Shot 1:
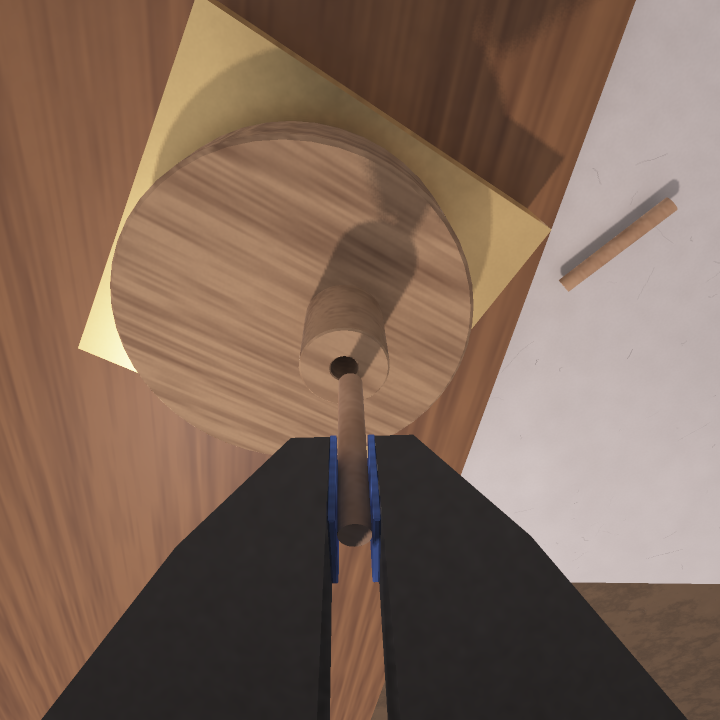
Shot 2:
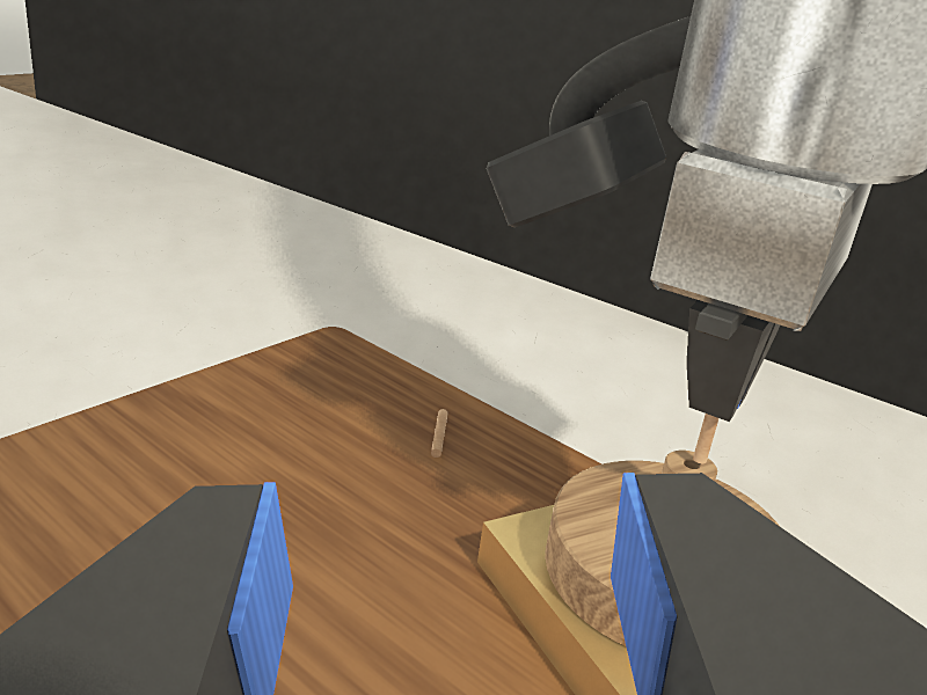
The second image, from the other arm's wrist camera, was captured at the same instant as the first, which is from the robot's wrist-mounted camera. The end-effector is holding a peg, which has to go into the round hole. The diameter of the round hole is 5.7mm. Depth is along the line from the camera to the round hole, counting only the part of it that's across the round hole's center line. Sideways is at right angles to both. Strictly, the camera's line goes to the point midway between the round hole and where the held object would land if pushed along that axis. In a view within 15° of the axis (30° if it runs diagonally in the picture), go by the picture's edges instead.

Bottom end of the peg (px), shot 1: [350, 383]
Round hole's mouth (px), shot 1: [344, 368]
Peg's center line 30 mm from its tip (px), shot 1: [353, 498]
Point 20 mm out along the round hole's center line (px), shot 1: [344, 433]
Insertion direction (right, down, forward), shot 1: [-0.03, -0.54, 0.84]
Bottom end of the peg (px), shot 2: [699, 459]
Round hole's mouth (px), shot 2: [691, 464]
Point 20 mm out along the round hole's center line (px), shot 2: [704, 416]
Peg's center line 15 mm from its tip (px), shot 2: [709, 424]
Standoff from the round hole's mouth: 2.2 mm
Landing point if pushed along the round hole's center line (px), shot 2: [698, 464]
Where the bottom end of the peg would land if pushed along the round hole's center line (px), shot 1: [350, 377]
